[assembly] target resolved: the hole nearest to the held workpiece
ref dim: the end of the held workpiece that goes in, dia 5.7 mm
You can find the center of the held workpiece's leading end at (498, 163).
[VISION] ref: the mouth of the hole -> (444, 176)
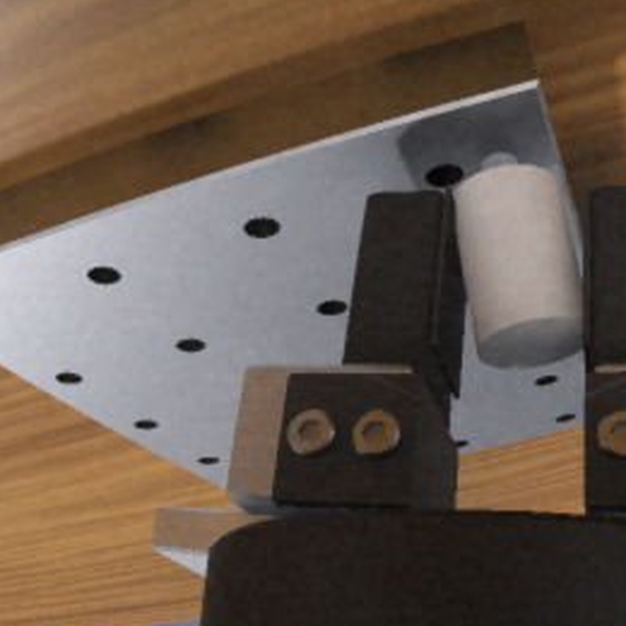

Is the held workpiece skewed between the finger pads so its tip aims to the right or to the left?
left
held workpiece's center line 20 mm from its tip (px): (521, 276)
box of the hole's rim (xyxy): [425, 164, 463, 187]
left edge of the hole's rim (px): (425, 179)
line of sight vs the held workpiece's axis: 55°
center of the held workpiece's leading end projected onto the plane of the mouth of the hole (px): (498, 162)
